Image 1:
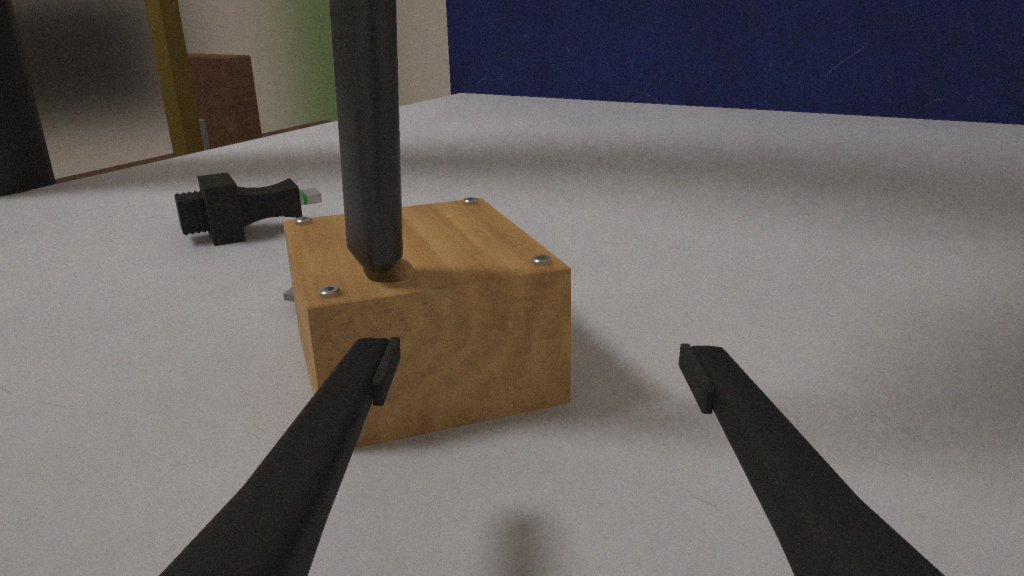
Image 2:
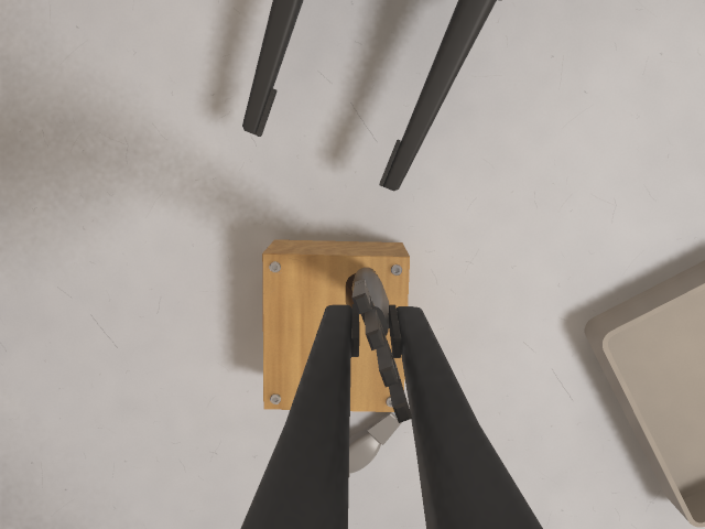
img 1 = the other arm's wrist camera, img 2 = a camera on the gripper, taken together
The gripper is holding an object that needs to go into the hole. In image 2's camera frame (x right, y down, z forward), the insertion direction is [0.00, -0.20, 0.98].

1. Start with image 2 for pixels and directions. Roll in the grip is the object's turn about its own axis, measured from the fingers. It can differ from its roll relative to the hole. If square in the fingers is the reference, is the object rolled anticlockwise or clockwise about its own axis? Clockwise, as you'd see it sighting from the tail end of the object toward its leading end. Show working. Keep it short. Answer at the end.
Across its leading end, its midline runs from (362, 287) to (375, 282)
Square in the fingers, that would run from (361, 284) to (375, 285)
So it's rolled about 22° anticlockwise
Final answer: anticlockwise

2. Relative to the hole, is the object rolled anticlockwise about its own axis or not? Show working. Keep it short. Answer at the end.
Across its leading end, its midline runs from (362, 287) to (375, 282)
Matched to the hole, that would run from (361, 284) to (375, 285)
So it's rolled about 22° anticlockwise
Final answer: yes

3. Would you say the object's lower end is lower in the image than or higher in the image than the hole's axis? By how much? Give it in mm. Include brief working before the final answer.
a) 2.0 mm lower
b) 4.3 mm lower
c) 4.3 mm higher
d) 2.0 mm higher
Leading end at (368, 285), hole at (359, 292)
Gap along the axis ≈ 3.4 mm
Pushed straight in, it lands at (368, 283)
Its miss has a component of 9.9 px toward the top of the picture
Scale that way ≈ 2.3 px/mm
Offset = 9.9 / 2.3 = 4.3 mm
Final answer: c

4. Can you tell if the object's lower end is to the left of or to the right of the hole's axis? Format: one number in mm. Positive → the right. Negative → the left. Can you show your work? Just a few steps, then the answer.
Leading end at (368, 285), hole at (359, 292)
Gap along the axis ≈ 3.4 mm
Pushed straight in, it lands at (368, 283)
Its miss has a component of 9.2 px to the right
Scale that way ≈ 2.37 px/mm
Offset = 9.2 / 2.37 = 3.9 mm
Final answer: 3.9

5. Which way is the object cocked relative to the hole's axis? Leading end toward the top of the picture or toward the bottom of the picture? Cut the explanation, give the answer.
down

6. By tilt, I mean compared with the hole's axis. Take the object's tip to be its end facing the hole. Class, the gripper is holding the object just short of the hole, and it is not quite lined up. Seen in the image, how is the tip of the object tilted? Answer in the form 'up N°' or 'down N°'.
down 10°
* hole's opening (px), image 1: (389, 269)
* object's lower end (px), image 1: (375, 264)
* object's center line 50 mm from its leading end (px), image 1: (364, 45)
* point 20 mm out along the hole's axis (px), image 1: (381, 188)
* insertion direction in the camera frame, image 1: [0.02, 0.93, 0.37]
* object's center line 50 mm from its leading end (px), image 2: (370, 294)
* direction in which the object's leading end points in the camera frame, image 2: [0.02, -0.03, 1.00]
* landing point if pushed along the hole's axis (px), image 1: (376, 278)

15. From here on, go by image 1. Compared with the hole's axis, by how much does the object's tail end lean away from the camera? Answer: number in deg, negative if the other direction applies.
-10

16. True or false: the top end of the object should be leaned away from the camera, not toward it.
True

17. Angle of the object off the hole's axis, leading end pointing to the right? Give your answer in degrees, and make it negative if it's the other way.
-2
